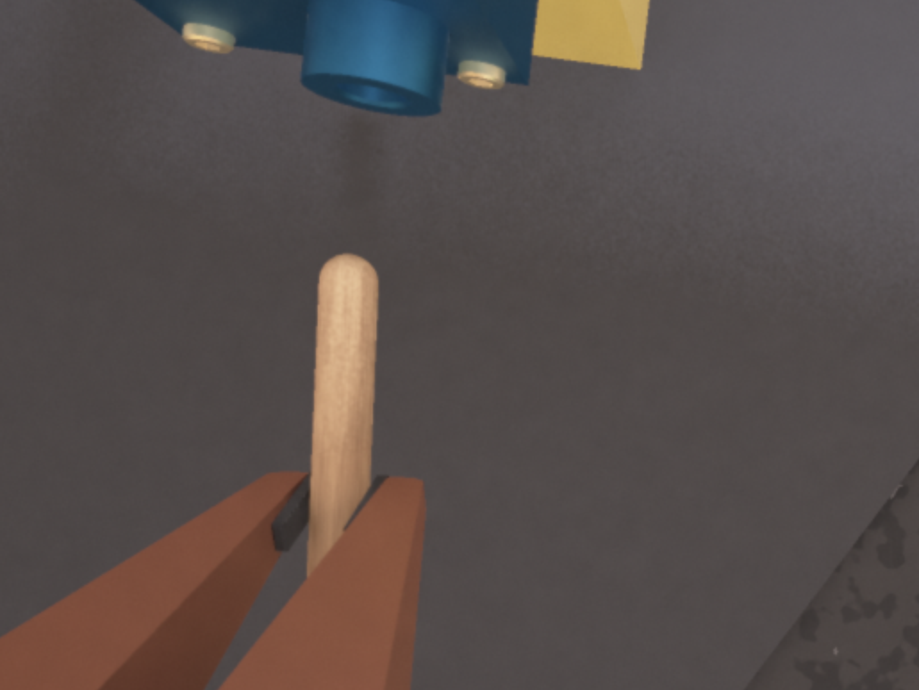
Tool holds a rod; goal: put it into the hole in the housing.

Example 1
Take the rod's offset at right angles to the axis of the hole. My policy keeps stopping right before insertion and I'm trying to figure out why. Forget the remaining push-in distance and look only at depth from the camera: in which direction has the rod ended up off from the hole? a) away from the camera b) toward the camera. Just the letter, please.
a
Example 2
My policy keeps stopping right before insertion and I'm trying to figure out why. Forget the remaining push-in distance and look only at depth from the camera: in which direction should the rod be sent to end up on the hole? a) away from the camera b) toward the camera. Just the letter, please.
b
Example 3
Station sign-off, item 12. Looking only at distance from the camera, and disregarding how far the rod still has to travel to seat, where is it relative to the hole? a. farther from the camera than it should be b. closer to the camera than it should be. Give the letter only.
a
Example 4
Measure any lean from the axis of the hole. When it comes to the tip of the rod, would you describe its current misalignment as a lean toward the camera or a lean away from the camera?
Away
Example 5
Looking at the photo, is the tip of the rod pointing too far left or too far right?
It's pointing too far left.
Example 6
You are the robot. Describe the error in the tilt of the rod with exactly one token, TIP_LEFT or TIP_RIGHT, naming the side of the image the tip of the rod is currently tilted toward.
TIP_LEFT
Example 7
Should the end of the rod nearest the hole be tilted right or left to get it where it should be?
right
